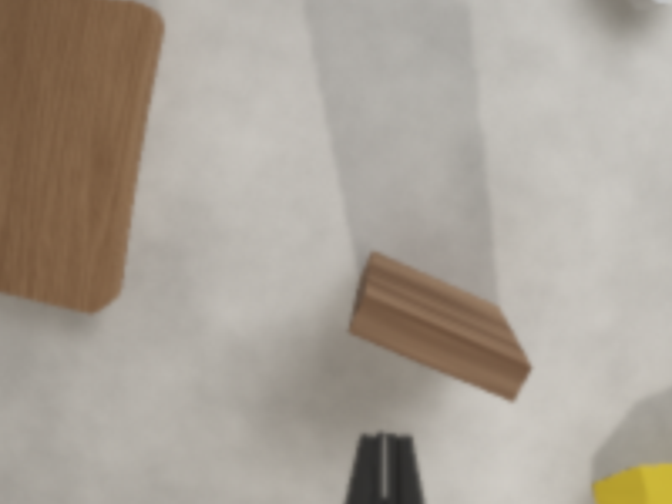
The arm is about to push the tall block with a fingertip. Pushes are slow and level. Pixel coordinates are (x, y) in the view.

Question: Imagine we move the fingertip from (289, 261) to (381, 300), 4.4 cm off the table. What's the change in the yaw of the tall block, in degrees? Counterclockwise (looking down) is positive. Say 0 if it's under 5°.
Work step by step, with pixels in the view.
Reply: In the view, it goes mostly right.
The center of mass is at (434, 317). Projected to the push's height, it's at (436, 324).
The push's line passes through the center of mass.
Pushing right, through the center of mass, slides it with almost no turn.
Answer: 0
